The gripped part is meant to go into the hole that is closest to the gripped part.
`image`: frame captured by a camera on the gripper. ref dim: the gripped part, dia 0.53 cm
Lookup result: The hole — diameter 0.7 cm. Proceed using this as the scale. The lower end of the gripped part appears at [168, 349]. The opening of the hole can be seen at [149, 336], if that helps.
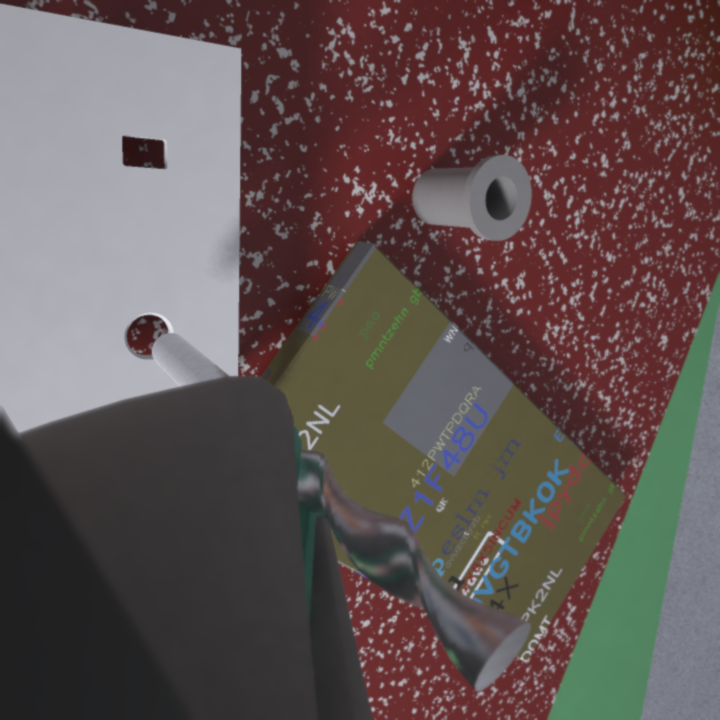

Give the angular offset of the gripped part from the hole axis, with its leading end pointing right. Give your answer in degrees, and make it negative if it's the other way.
-2
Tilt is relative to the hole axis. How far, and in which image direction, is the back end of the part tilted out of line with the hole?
2° to the right
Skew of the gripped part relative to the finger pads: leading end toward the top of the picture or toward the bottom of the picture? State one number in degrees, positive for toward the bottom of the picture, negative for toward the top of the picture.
0
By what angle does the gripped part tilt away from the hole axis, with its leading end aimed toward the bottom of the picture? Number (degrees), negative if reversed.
-4
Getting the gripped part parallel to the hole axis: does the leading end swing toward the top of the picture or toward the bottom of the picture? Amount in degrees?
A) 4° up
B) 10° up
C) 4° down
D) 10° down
C
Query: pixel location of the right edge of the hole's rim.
[171, 333]
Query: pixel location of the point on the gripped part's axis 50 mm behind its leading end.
[341, 508]
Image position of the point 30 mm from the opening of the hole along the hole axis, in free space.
[209, 385]
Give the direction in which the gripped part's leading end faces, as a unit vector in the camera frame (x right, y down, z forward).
[-0.54, -0.29, 0.79]
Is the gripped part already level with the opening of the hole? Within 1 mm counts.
No
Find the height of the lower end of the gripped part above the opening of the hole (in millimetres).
9.3 mm
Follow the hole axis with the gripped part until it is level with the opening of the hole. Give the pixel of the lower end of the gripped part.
[153, 336]
